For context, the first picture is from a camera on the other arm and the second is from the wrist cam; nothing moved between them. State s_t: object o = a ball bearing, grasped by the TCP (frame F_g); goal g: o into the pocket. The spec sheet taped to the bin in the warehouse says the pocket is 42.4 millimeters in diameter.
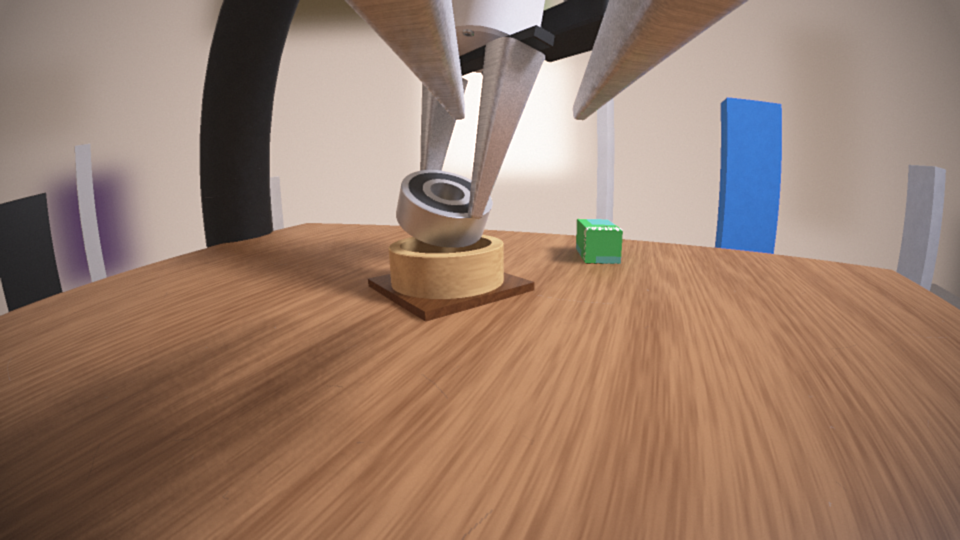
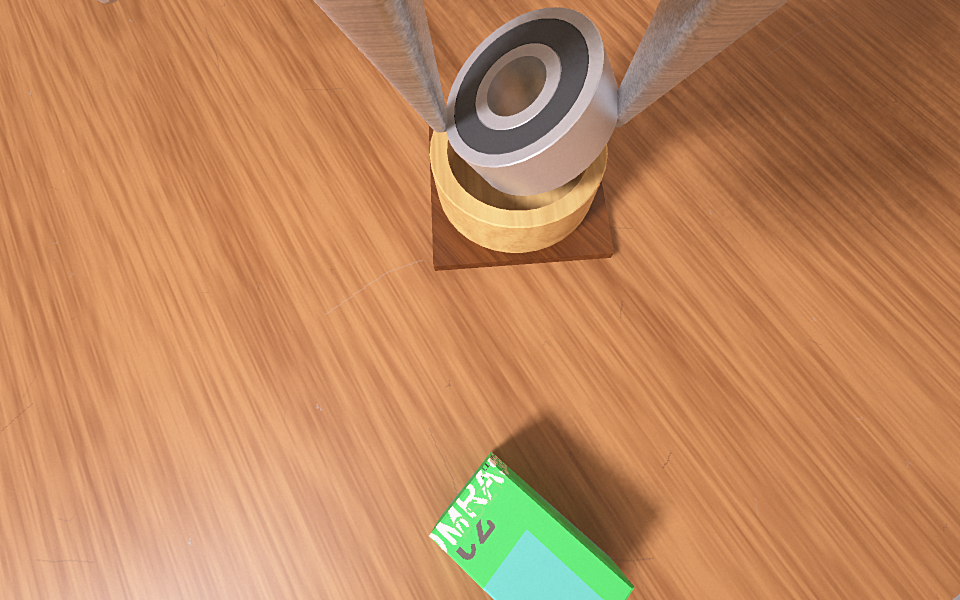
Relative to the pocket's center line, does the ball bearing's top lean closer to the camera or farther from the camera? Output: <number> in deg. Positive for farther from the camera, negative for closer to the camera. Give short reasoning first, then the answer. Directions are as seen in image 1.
If it were straight, the ball bearing would be seen about 82° from end-on
It's seen about 58° from end-on
Its top leans 82 - 58 = 24° closer to the camera, so its leading end points farther from the camera
=> -24
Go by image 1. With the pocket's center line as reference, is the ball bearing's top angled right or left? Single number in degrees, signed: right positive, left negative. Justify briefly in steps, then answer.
Leading end at (440, 219)
10 mm back along its center line: (444, 201)
If it were straight, that would be at (439, 198)
The difference has a component of 5.4 px right
At about 2.18 px/mm, that's 5.4 / 2.18 = 2.5 mm
Its top leans asin(2.5 / 10) = 14° that way, so its leading end points left
=> 14
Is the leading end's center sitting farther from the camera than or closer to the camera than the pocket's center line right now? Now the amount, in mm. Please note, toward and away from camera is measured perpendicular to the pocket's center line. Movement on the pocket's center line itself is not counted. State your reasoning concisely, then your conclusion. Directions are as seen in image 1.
Image 1: leading end at (440, 219), pocket at (445, 243)
Image 2: leading end at (540, 124), pocket at (517, 147)
Let g be the gap along the axis, d the offset away from image 1's camera, and s the offset to the right in image 1
s ≈ -2.2 mm
In image 1 it looks 11.0 mm out along the axis: 0.98 g + 0.2 d = 11.0
In image 2 it looks 5.7 mm across the axis (right is positive): 0.92 d - 0.39 s = 5.7
Solving: g = 10.2 mm, d = 5.3 mm
=> farther, 5.3 mm
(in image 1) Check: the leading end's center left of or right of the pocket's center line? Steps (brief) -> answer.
Leading end at (440, 219), pocket at (445, 243)
Gap along the axis ≈ 10.2 mm
Pushed straight in, it lands at (440, 241)
Its miss has a component of 4.8 px left
Scale that way ≈ 2.14 px/mm
Offset = 4.8 / 2.14 = 2.2 mm
=> left
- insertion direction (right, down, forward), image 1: [0.02, 0.96, 0.28]
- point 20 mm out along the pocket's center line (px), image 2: (521, 95)
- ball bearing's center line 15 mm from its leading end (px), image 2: (516, 87)
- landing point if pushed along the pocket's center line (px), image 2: (537, 148)
